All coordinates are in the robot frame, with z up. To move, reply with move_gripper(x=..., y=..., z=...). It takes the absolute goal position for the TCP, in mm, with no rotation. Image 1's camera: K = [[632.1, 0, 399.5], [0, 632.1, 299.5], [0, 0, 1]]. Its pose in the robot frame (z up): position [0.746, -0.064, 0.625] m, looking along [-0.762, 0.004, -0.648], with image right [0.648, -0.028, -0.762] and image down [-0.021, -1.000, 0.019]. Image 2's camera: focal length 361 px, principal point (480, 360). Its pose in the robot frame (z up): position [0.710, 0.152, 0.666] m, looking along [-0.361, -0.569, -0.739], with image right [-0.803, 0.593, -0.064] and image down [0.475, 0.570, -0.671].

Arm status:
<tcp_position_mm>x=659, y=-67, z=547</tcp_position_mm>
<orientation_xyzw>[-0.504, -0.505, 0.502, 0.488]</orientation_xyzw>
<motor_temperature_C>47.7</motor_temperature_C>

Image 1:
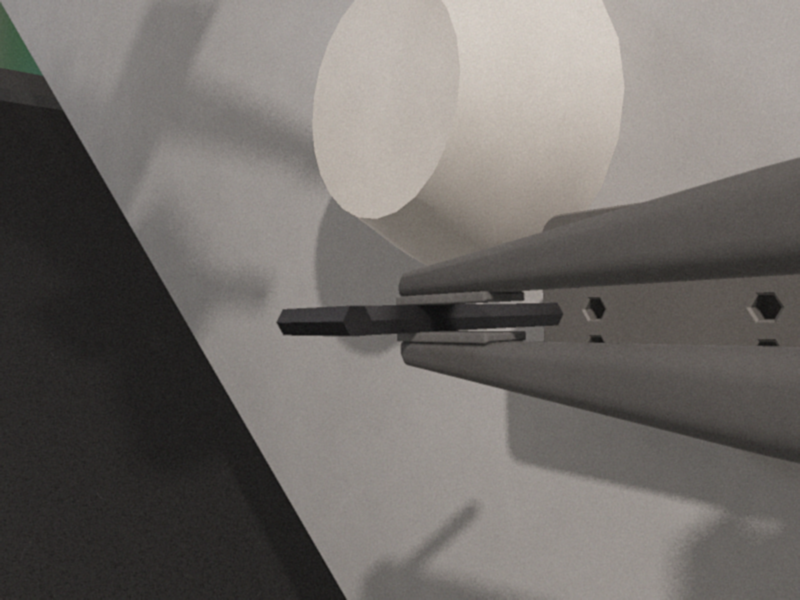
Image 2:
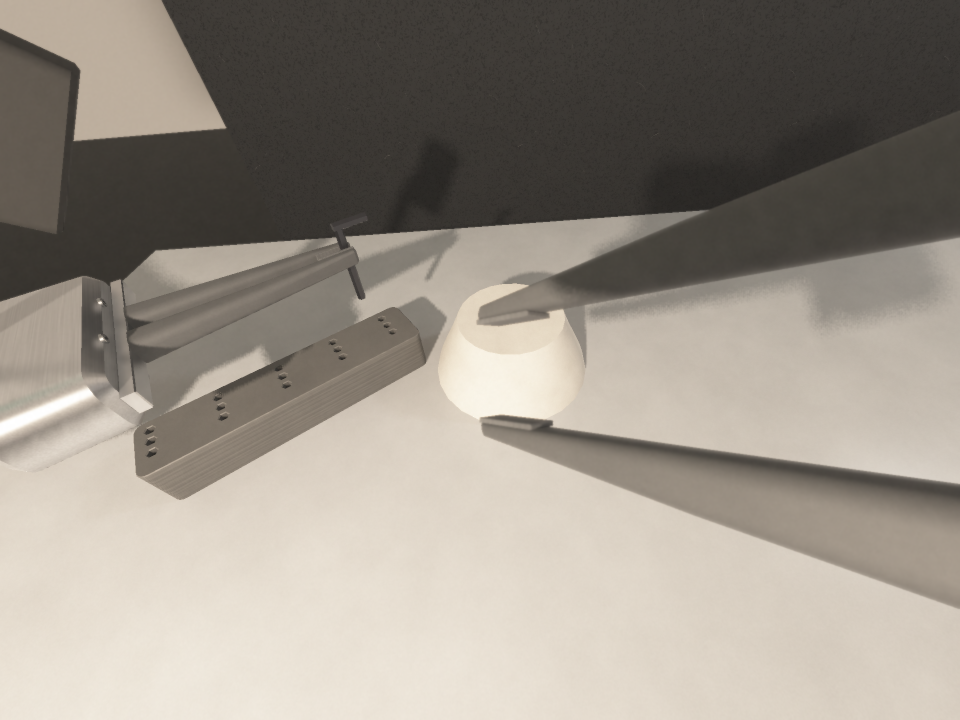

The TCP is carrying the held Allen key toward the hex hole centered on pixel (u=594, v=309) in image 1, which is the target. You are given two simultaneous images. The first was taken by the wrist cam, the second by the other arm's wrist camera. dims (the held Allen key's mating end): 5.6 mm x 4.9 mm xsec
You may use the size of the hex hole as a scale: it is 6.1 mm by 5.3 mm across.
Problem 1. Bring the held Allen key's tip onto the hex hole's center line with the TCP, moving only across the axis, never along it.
move_gripper(x=649, y=-67, z=547)

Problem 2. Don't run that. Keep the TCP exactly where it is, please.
move_gripper(x=659, y=-67, z=547)
